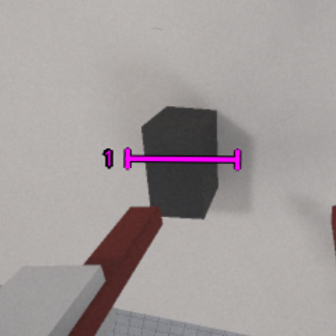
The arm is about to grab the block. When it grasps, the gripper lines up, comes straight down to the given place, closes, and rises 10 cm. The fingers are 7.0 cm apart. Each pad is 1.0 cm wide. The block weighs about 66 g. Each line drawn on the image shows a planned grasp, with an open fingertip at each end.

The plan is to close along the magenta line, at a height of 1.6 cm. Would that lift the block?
Yes.
